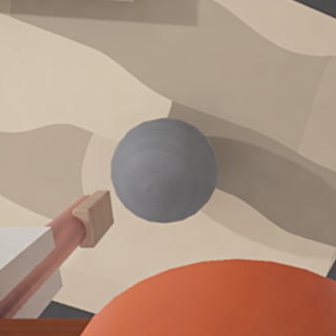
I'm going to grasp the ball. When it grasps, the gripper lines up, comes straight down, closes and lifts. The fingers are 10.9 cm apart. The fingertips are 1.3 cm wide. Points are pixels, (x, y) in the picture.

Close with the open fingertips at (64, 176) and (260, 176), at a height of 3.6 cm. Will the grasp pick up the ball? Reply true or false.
true
